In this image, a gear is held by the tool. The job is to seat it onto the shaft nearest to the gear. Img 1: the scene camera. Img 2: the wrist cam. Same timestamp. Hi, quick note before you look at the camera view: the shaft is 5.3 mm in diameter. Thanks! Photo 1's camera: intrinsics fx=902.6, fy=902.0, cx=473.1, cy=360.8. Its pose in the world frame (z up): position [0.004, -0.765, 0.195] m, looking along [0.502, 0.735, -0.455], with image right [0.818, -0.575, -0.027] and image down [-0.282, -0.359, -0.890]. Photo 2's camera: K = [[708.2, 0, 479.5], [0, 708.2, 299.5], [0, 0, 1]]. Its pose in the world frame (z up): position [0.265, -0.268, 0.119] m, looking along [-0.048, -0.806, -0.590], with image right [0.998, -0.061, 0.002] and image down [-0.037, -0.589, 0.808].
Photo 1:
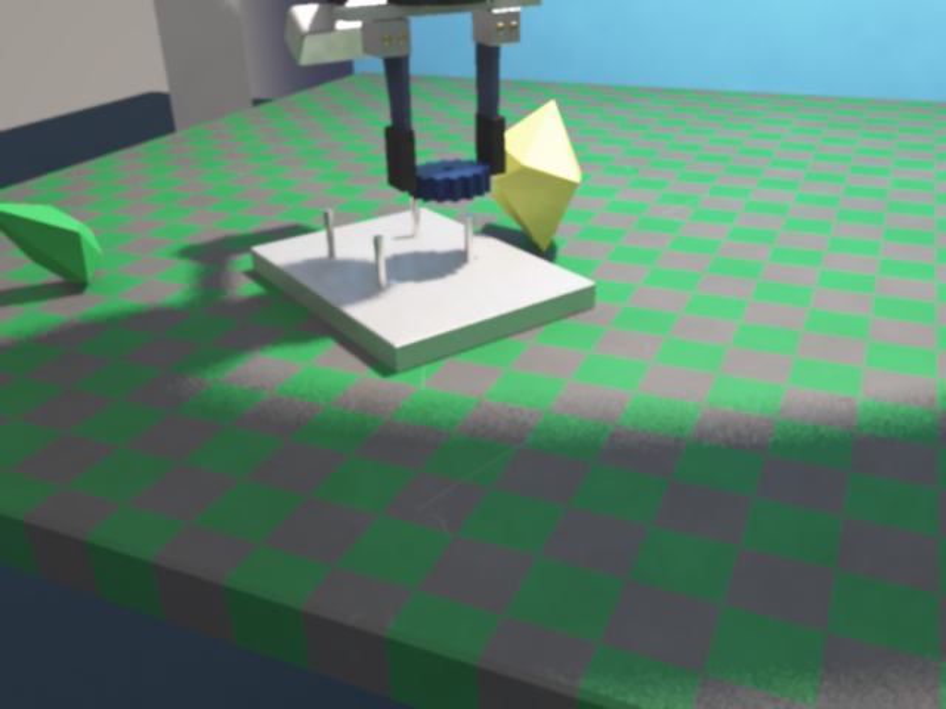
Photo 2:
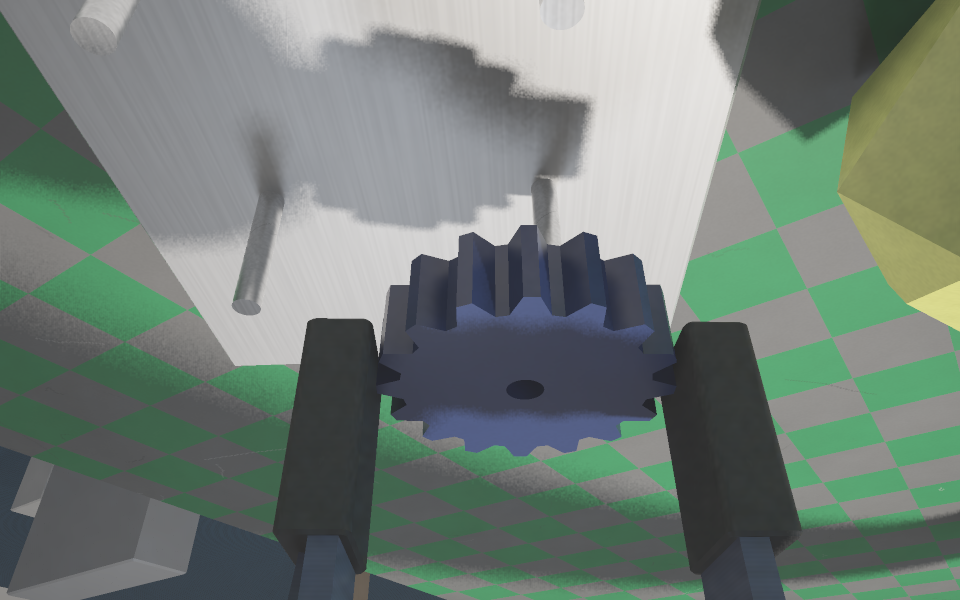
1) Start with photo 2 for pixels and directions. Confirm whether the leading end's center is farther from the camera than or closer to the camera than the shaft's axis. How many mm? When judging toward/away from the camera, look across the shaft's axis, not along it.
closer, 9 mm
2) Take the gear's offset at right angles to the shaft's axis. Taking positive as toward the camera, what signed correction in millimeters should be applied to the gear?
-9 mm
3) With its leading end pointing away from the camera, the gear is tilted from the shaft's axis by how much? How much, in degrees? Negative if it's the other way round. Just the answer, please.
2
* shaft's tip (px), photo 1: (468, 214)
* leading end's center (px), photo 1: (449, 191)
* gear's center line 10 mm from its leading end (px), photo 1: (448, 173)
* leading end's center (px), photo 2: (522, 322)
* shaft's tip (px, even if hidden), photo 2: (552, 296)
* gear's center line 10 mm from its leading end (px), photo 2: (524, 375)
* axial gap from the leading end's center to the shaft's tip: 12 mm
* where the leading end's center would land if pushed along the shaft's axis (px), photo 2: (520, 265)
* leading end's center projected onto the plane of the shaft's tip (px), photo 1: (450, 212)
